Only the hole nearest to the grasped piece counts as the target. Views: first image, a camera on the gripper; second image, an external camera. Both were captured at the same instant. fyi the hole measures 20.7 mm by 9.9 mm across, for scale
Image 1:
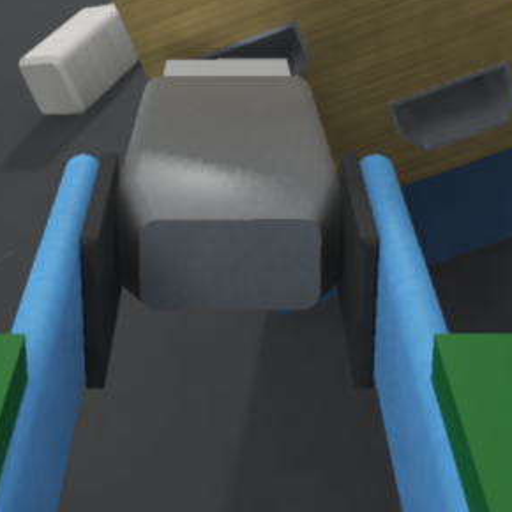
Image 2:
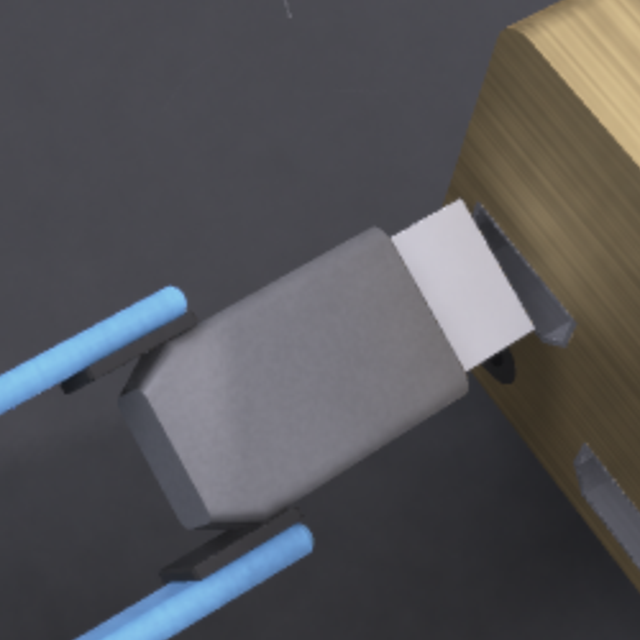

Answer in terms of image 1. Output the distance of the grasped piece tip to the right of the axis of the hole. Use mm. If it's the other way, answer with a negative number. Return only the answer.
-3.7
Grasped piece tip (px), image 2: [481, 270]

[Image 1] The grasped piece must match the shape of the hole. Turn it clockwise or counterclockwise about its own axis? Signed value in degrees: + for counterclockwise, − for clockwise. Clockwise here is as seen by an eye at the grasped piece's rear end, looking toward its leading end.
22

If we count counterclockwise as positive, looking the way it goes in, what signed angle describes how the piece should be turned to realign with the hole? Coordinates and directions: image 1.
22°
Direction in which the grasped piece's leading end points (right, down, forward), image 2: [0.79, -0.38, 0.48]
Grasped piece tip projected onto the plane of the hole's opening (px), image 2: [502, 258]

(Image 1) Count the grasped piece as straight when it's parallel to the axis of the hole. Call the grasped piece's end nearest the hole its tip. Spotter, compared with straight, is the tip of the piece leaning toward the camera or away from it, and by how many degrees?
Away from the camera, 8°

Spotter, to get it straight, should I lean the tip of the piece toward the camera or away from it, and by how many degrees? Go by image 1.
Toward the camera, 8°
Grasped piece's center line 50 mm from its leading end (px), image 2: [198, 438]
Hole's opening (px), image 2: [518, 280]

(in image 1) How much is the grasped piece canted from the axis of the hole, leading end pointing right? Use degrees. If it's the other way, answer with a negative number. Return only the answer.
-1

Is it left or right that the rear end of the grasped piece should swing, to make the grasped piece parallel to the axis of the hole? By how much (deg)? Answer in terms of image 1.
Left, 1°
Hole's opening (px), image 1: [247, 71]
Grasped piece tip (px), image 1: [226, 86]
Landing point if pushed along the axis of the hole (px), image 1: [226, 76]
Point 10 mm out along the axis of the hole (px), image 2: [461, 313]
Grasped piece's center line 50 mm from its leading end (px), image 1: [229, 237]

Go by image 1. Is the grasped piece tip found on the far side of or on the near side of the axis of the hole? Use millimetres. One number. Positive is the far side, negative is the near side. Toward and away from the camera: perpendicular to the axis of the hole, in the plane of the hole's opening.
1.0

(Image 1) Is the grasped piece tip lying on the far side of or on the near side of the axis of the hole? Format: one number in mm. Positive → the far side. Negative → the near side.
1.0
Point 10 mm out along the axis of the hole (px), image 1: [248, 98]
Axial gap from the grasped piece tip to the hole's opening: 3.6 mm

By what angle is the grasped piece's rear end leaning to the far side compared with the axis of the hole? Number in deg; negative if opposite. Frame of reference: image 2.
-8

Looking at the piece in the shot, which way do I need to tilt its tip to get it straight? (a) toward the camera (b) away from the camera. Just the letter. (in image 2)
a
